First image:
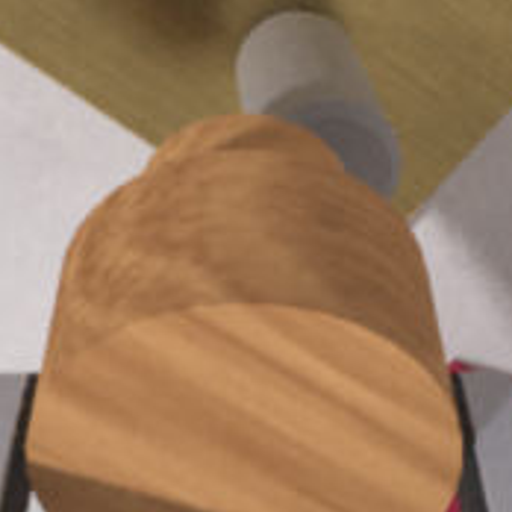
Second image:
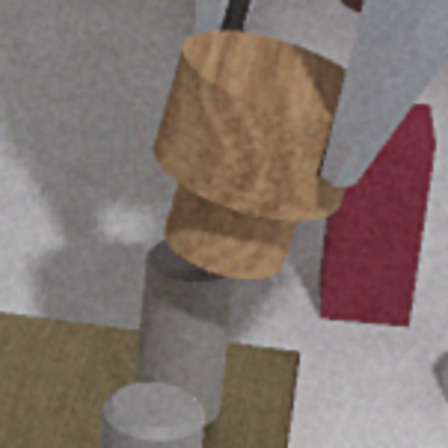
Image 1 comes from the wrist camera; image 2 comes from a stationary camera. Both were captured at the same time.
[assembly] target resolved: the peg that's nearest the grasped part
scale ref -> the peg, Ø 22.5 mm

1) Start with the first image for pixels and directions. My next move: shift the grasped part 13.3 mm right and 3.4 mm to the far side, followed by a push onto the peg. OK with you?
No. Swing the grasped part's rear end 6° right and 9° to the near side, pivoting on its leading end. Then make that move, and guide it straight on.
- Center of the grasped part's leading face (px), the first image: (244, 201)
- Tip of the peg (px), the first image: (330, 174)
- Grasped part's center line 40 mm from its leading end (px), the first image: (244, 415)
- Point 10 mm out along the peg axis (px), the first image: (340, 205)
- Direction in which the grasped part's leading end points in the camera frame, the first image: [0.00, -0.52, 0.85]
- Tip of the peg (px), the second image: (191, 253)
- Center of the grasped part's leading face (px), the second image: (223, 247)
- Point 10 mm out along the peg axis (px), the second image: (195, 217)
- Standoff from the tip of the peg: 8.4 mm
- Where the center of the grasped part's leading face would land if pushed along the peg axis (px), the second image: (220, 278)
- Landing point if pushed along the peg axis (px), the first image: (239, 175)
